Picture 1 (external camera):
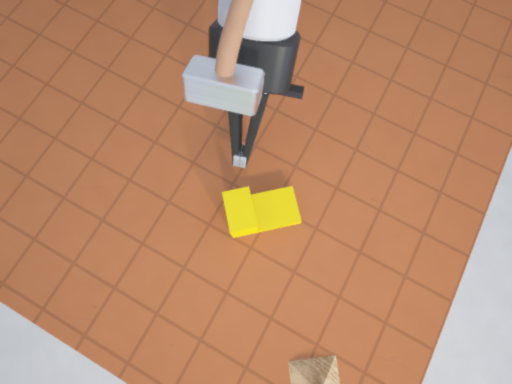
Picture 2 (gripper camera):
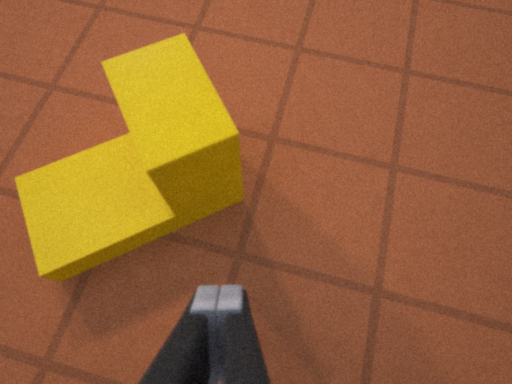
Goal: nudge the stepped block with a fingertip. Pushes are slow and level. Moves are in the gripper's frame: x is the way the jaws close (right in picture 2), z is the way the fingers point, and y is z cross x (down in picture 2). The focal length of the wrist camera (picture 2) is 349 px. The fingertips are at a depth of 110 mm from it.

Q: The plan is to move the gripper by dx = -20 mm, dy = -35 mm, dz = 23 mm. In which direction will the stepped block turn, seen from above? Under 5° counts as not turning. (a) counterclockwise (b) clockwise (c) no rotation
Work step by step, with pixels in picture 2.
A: The push goes from (221, 319) to (169, 198).
In picture 2, it goes mostly up.
The center of mass is at (154, 162).
The push's line passes through the center of mass.
Pushing up, through the center of mass, slides it with almost no turn.
Answer: c
